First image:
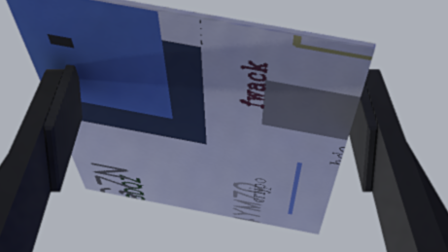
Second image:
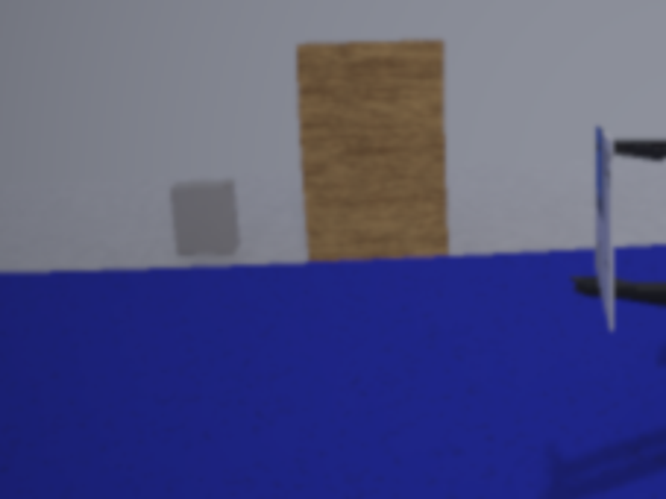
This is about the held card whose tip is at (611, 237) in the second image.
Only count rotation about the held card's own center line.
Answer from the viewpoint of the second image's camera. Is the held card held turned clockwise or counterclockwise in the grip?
counterclockwise
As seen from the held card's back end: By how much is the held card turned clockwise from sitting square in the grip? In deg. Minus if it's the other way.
11
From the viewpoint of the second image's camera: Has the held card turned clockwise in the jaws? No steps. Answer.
no
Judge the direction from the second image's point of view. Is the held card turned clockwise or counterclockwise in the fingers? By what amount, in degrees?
counterclockwise, 11°
